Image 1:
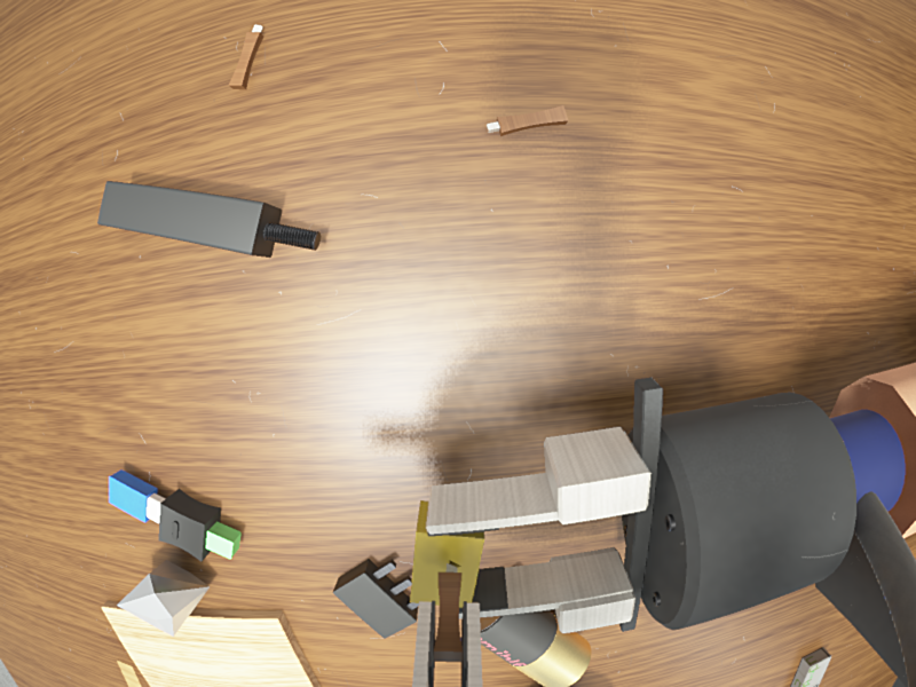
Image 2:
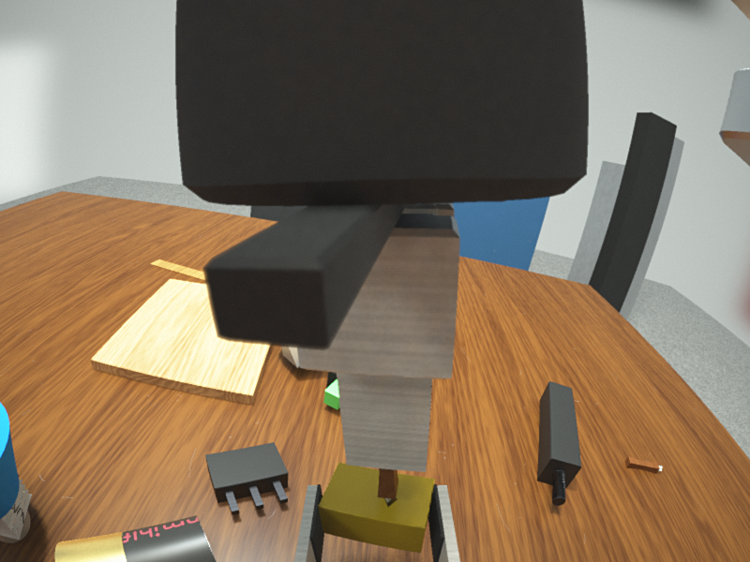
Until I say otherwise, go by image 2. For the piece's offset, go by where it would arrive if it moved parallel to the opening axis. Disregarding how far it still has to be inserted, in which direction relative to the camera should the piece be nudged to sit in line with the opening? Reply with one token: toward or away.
toward
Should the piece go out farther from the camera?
No
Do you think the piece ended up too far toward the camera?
No
